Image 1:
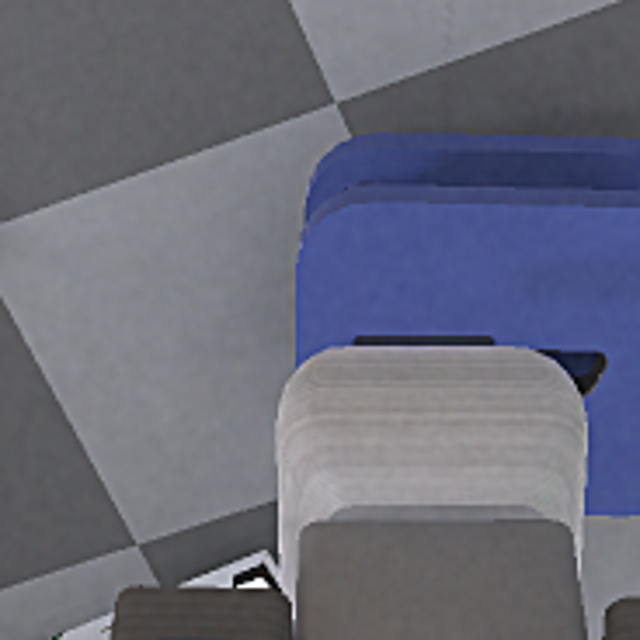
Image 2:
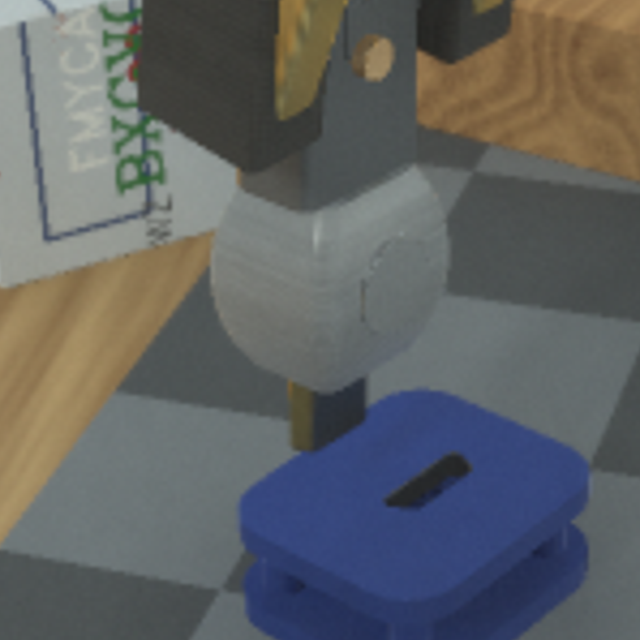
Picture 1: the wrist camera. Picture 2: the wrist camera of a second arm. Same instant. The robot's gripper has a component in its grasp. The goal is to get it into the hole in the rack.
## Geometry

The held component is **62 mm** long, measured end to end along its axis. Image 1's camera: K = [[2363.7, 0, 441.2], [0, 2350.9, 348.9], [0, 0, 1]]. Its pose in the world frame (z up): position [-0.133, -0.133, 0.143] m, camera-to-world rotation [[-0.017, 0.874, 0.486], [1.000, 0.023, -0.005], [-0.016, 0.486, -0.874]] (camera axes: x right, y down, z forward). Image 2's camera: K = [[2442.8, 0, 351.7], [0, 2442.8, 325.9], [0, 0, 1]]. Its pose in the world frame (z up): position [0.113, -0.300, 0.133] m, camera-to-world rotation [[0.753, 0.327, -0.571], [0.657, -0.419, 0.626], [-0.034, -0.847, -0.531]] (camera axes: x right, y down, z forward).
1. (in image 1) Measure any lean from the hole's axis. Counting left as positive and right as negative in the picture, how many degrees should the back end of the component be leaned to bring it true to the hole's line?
3°
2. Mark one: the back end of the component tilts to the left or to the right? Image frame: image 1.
right
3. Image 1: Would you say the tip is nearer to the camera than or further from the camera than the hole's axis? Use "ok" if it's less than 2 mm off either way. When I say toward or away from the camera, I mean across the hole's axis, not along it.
Nearer
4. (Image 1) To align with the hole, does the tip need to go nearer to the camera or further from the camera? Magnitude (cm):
Further, 0.7 cm
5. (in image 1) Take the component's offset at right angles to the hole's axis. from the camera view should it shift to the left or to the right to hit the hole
to the right
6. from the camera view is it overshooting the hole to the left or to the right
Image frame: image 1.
to the left
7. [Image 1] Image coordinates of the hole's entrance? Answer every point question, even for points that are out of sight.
(529, 373)
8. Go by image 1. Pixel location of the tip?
(423, 349)
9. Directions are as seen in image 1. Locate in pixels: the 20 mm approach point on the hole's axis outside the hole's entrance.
(534, 500)
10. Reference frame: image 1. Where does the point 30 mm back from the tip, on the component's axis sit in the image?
(434, 560)
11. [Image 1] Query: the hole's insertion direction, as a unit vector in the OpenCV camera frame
[0.02, -0.49, 0.87]
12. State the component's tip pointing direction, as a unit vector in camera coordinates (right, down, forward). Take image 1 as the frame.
[-0.03, -0.49, 0.87]
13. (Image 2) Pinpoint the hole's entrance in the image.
(431, 482)
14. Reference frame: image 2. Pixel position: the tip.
(331, 433)
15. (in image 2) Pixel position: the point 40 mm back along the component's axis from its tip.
(328, 107)
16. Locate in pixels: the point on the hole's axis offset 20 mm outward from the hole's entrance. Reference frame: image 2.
(428, 334)
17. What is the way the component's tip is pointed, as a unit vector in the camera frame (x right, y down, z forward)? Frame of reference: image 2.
[0.00, 0.87, 0.50]
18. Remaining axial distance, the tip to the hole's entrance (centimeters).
0.9 cm
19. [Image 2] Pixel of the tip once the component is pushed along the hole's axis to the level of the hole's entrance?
(334, 495)
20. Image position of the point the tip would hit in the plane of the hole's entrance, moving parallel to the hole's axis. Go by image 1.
(425, 298)
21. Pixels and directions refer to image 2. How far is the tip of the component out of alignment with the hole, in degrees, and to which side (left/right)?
2 degrees, left
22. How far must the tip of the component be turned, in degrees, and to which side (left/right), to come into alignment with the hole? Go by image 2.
2 degrees, right
